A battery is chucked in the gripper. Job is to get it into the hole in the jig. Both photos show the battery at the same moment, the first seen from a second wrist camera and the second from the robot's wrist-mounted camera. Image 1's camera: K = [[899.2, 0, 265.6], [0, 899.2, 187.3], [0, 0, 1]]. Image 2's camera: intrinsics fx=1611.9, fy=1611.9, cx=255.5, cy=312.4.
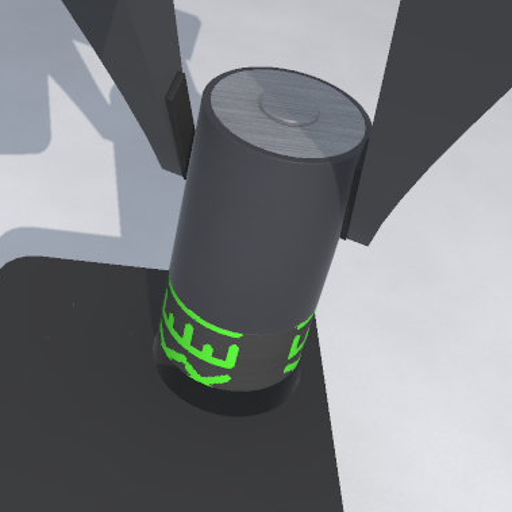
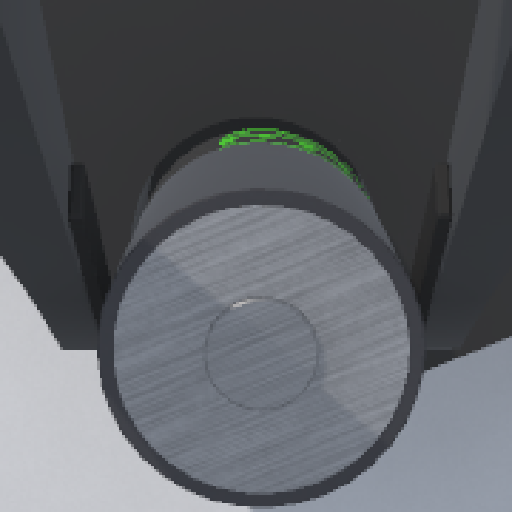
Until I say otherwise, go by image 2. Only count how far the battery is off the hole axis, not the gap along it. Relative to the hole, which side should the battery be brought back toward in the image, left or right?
Left
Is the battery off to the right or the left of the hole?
It's off to the right.
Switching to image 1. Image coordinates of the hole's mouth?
(227, 356)
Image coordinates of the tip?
(230, 335)
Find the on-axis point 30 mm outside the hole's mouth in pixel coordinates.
(253, 260)
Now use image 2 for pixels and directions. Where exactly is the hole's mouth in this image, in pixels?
(255, 240)
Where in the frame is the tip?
(259, 248)
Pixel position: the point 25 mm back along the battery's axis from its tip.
(260, 283)
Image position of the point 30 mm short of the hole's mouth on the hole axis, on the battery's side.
(254, 280)
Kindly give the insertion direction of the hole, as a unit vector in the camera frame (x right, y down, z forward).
[0.00, -0.21, 0.98]
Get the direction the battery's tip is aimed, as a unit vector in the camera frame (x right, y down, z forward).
[0.00, -0.21, 0.98]
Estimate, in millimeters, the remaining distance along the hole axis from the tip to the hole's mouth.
6.5 mm
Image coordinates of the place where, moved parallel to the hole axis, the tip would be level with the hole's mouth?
(259, 241)
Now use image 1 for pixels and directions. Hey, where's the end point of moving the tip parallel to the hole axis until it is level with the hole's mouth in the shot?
(225, 354)
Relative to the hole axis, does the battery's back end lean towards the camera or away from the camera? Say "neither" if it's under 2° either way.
neither
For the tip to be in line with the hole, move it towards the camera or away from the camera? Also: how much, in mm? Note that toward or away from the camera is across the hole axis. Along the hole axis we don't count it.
0.1 mm towards
